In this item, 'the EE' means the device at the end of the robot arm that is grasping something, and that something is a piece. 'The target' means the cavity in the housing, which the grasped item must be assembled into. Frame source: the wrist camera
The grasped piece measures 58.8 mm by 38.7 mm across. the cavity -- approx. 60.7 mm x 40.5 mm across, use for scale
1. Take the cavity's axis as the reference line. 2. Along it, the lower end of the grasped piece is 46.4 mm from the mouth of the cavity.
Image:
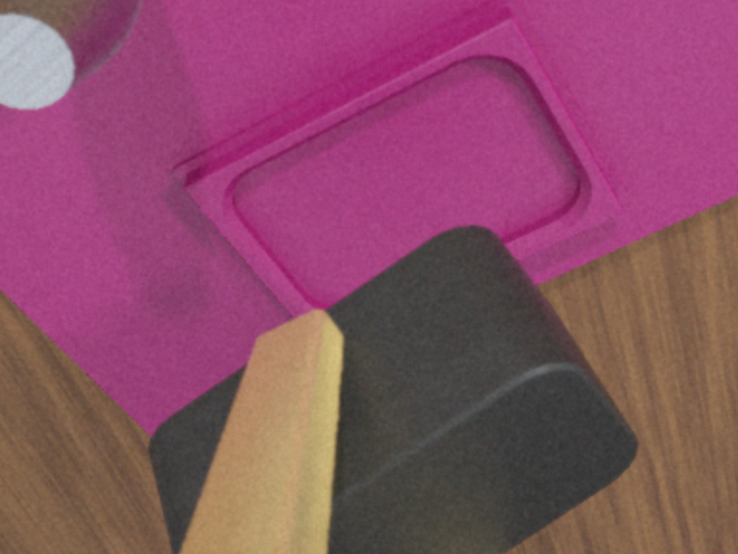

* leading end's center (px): (362, 379)
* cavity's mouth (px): (407, 202)
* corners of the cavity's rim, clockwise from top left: (213, 195), (502, 47), (597, 208), (327, 333)
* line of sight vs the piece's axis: 57 degrees
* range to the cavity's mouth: 19.7 cm
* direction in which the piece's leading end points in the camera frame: [-0.36, -0.60, 0.72]
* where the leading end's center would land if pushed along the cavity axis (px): (358, 197)
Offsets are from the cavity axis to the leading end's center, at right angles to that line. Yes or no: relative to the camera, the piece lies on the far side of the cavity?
No
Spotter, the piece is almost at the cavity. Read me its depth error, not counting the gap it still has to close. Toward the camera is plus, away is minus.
+1.6 mm
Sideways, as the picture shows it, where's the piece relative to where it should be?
Too far left
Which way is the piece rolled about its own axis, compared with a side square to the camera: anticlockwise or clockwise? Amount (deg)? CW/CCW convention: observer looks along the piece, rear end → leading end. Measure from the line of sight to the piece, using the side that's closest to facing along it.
anticlockwise, 15 degrees
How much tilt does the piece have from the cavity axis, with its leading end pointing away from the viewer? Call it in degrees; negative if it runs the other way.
-10
